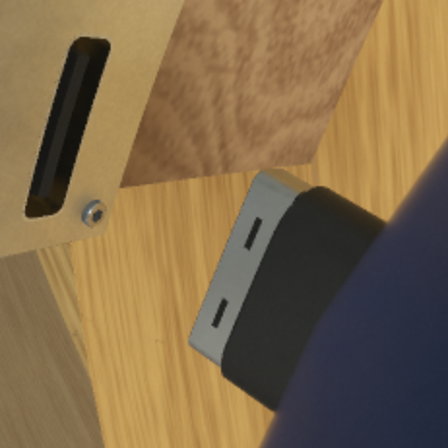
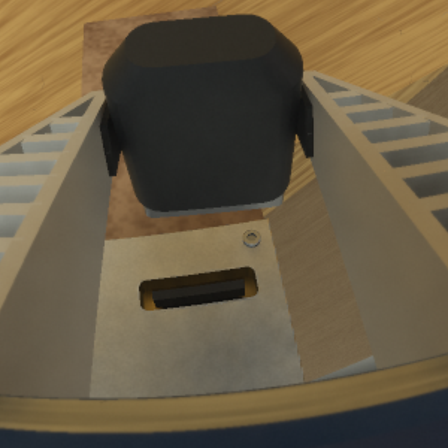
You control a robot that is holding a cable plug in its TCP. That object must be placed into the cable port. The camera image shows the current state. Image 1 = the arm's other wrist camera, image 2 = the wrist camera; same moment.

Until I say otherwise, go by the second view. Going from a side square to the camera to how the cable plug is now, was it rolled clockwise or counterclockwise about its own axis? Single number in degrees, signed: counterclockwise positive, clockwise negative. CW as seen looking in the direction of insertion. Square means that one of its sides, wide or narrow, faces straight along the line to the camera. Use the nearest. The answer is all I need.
0
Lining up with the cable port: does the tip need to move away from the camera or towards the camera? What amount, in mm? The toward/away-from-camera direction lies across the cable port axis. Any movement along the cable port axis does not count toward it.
9.0 mm towards
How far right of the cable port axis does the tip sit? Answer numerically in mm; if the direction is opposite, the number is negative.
+6.3
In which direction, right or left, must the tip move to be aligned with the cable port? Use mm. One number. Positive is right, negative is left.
-6.3
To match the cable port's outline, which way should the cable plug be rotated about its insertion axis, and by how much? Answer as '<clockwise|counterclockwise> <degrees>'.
counterclockwise 3
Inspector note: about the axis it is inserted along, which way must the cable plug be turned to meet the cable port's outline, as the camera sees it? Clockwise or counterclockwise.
counterclockwise
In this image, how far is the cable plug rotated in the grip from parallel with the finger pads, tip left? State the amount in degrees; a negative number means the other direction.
0
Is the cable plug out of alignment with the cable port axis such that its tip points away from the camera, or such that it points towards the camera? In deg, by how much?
0°
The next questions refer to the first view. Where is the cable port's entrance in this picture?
(65, 130)
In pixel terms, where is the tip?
(233, 258)
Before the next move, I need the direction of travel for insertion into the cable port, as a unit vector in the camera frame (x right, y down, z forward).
[-0.84, -0.49, 0.24]
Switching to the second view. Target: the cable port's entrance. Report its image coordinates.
(198, 289)
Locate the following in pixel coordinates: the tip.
(213, 197)
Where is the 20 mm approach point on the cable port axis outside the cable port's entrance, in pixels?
(191, 258)
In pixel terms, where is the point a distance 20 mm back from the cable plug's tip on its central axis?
(208, 142)
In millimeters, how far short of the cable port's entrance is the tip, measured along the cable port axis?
30.0 mm
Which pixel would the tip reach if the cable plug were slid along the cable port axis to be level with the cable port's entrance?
(218, 253)
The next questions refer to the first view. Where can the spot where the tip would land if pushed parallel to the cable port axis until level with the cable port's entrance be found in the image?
(94, 164)
